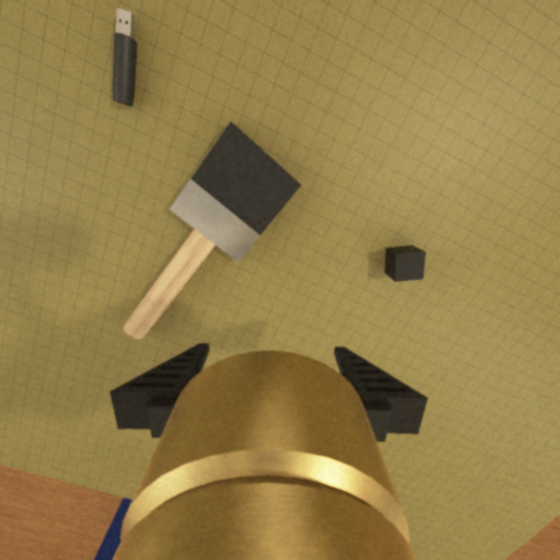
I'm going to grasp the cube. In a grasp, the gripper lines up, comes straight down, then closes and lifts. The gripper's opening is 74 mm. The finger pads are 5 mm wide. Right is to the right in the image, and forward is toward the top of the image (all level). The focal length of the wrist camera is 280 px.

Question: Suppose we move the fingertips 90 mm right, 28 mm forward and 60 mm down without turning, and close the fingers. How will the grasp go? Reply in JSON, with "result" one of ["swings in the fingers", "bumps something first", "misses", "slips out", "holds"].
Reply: {"result": "holds"}

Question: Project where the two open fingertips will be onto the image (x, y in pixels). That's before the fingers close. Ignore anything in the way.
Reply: [342, 269] and [438, 272]

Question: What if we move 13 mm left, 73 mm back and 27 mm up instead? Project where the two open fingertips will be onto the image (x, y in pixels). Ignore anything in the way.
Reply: [187, 478] and [312, 480]

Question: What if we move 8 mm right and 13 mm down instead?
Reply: [227, 335] and [343, 338]

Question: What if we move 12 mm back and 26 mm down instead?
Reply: [219, 340] and [325, 342]

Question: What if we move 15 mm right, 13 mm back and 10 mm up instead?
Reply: [234, 375] and [361, 378]

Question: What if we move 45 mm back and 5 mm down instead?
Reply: [217, 400] and [328, 402]

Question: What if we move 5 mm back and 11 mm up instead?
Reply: [206, 364] and [336, 367]

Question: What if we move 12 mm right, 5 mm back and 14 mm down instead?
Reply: [233, 341] and [347, 343]

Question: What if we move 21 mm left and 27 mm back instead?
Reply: [179, 383] and [297, 386]
